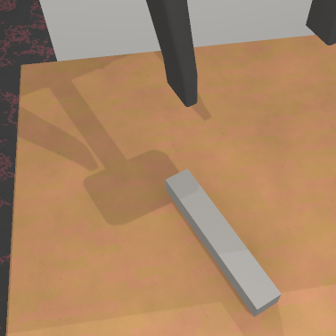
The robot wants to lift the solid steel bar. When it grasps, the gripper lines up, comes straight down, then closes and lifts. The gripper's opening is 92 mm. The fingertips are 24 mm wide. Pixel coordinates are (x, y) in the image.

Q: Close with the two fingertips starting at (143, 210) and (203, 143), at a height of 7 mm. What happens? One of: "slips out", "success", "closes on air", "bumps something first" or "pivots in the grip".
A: slips out
